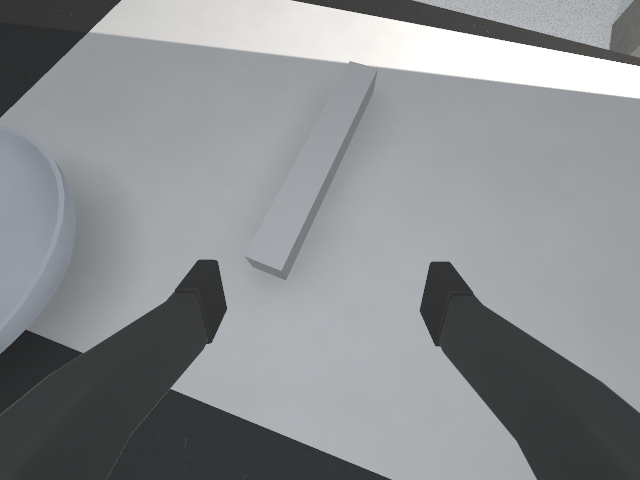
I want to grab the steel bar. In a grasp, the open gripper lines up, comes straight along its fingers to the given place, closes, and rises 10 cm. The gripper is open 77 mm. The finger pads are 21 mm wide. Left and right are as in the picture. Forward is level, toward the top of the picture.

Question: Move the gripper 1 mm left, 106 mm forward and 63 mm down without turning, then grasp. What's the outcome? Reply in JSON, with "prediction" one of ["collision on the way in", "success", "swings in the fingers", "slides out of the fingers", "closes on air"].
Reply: {"prediction": "swings in the fingers"}
